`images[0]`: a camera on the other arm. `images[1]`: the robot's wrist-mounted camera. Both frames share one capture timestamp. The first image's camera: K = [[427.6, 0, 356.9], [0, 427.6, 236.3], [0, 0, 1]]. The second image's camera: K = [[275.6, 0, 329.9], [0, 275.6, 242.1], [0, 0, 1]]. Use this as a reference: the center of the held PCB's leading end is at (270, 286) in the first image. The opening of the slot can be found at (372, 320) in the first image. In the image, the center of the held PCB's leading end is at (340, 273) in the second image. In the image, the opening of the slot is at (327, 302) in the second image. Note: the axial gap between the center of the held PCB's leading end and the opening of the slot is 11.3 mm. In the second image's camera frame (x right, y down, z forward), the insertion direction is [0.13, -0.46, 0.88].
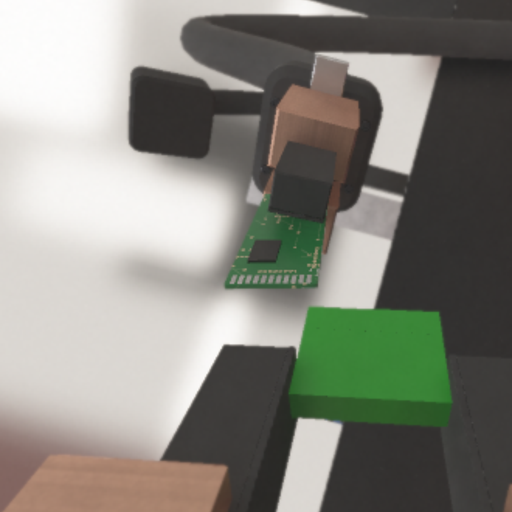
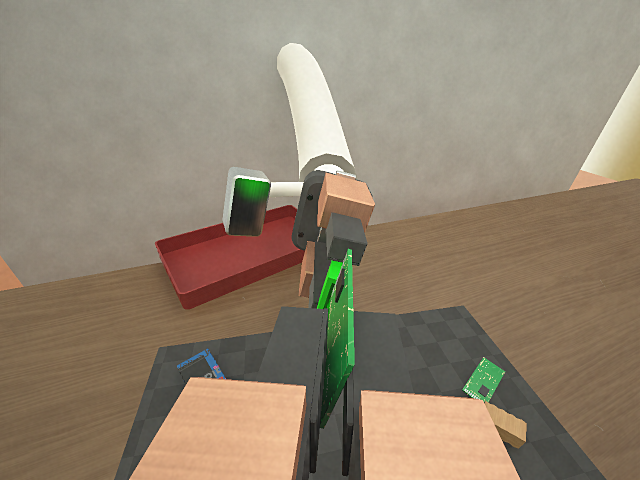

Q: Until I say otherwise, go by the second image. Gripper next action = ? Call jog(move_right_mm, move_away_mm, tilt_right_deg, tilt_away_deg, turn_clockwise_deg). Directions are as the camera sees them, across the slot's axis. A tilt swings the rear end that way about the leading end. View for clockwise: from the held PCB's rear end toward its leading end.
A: jog(-3.6, 26.7, -4, 3, -1)
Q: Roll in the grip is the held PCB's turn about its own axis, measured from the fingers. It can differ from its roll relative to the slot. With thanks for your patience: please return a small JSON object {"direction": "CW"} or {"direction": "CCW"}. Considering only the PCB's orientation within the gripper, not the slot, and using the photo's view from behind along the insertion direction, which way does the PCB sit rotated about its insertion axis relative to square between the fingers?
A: {"direction": "CW"}
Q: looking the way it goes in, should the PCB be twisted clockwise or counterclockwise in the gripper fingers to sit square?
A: counterclockwise
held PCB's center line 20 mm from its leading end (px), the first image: (282, 247)
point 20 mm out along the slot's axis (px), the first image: (374, 269)
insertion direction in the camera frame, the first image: [-0.06, 0.54, -0.84]
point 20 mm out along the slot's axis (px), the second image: (321, 331)
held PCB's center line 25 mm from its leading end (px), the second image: (339, 310)
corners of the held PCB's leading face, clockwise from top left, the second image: (348, 248), (351, 249), (334, 295), (330, 294)
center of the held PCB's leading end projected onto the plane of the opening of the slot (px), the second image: (343, 259)
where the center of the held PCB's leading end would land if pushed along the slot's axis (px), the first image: (260, 316)
